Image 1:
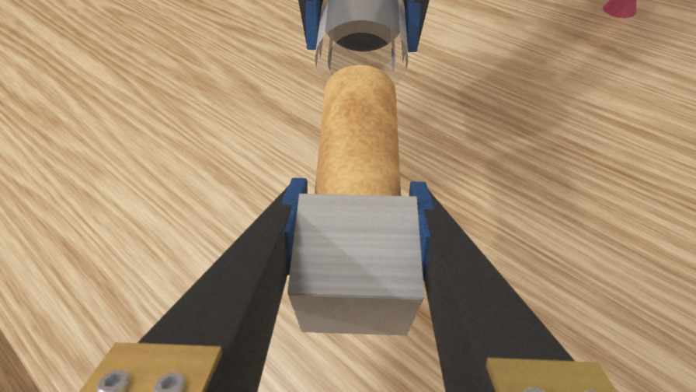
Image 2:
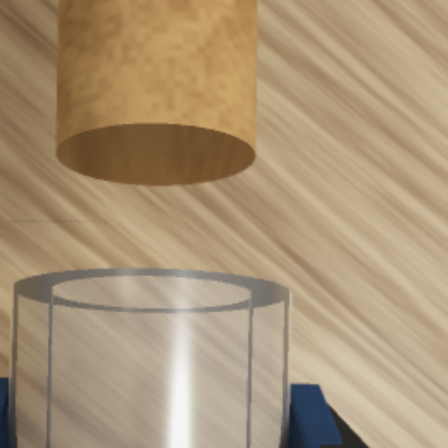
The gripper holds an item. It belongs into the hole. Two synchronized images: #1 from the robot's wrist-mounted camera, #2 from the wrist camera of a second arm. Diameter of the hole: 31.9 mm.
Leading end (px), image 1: (359, 94)
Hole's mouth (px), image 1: (361, 63)
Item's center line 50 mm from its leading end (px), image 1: (357, 187)
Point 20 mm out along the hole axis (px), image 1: (360, 92)
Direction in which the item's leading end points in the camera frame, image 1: [0.03, -0.83, 0.56]
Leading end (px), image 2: (155, 158)
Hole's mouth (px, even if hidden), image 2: (151, 294)
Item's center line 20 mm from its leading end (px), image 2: (157, 32)
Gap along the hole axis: 21.6 mm
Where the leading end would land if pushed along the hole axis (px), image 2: (152, 294)
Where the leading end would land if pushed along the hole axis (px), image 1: (360, 63)

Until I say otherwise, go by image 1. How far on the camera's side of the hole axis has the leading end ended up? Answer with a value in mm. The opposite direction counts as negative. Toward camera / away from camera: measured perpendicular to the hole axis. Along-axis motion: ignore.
-0.1

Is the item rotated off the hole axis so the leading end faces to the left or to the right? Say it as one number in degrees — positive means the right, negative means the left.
0

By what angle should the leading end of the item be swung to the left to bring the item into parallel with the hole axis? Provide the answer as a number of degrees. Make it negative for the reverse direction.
0

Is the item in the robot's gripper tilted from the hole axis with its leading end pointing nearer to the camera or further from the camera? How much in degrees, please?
0°

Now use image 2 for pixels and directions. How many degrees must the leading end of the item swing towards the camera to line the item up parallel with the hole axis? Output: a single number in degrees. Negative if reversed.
0
